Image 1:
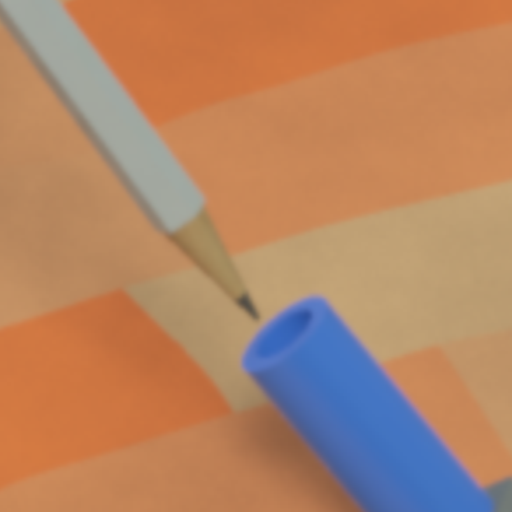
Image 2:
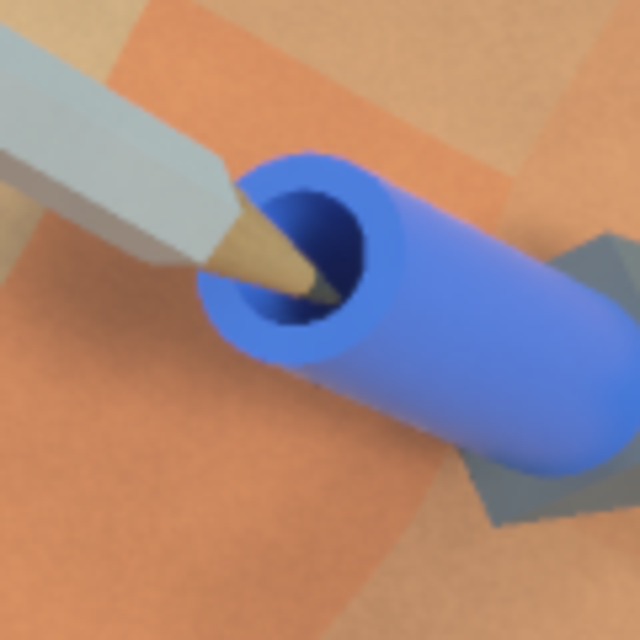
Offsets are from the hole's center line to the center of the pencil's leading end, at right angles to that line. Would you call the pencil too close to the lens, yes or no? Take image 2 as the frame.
Yes
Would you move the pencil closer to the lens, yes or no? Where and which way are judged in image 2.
No
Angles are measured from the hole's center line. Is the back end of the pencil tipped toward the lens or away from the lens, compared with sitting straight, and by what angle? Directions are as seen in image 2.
Away from the lens, 4°
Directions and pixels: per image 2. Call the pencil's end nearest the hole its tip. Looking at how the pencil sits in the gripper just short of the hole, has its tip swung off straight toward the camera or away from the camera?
Its tip has swung 4° toward the camera.
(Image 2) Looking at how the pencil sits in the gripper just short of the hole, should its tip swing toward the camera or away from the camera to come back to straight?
Its tip should swing 4° away from the camera.
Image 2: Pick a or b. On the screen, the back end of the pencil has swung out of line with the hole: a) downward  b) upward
b
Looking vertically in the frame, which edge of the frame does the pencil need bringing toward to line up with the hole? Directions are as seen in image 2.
The top edge
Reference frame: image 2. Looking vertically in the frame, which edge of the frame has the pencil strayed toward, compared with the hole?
The bottom edge
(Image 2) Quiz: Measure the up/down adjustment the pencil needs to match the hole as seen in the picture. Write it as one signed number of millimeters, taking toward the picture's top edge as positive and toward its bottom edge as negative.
+1 mm
